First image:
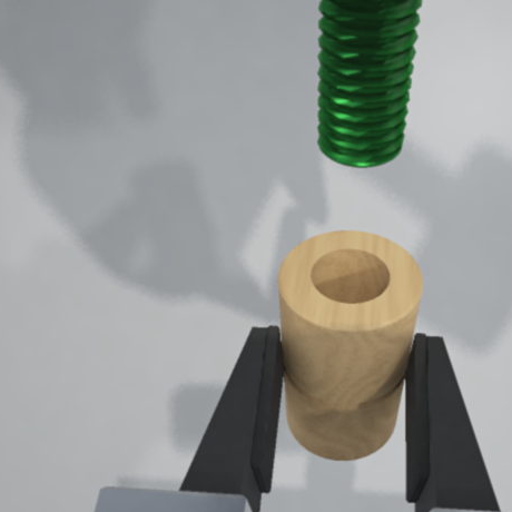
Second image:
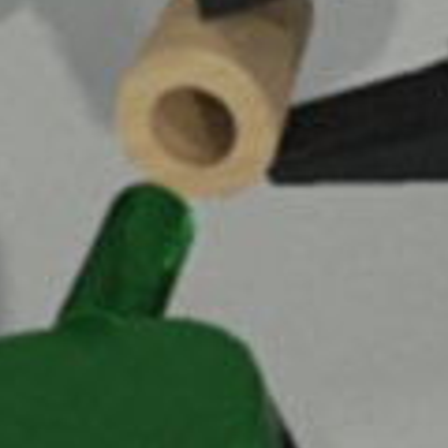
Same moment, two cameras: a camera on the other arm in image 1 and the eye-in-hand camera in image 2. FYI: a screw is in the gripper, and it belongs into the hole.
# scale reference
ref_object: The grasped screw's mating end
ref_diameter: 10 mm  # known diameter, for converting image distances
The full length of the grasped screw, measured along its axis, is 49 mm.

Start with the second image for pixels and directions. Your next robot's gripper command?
It's lined up and straight, so slide it straight in.
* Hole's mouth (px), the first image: (350, 275)
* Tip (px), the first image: (360, 145)
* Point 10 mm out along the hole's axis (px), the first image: (354, 218)
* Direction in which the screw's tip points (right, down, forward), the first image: [0.00, 0.65, 0.76]
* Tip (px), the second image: (152, 219)
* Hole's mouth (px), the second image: (192, 126)
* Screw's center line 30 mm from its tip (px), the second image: (74, 406)
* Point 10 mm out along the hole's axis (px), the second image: (174, 169)
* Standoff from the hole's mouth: 2.04 cm
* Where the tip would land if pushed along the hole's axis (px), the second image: (192, 125)
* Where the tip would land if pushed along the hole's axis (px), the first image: (351, 275)
